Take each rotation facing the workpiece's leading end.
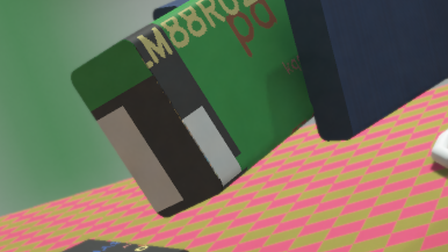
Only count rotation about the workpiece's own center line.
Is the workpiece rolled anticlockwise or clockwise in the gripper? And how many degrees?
Anticlockwise, 18°
